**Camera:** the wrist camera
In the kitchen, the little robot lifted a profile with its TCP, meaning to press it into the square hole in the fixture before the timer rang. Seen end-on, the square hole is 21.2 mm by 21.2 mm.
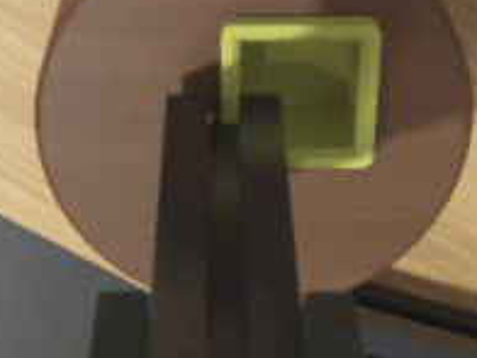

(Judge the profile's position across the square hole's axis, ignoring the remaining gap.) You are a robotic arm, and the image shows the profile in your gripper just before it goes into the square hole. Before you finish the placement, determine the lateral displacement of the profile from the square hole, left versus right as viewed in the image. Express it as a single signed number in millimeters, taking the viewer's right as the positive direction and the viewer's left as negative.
-14.2 mm
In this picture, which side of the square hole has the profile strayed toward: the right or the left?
It has strayed toward the left.
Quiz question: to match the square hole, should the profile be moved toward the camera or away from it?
Toward it
